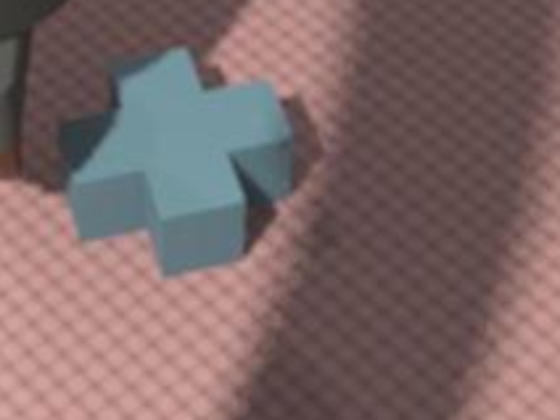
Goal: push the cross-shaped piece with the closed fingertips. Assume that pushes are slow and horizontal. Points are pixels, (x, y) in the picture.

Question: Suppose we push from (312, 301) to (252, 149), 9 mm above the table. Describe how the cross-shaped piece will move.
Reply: It slides, and turns counterclockwise by about 30° (seen from above).

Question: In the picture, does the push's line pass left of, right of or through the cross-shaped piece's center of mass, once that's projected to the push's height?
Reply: Right of it

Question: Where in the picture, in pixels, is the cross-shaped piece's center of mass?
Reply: (174, 161)

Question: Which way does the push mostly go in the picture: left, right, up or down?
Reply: up
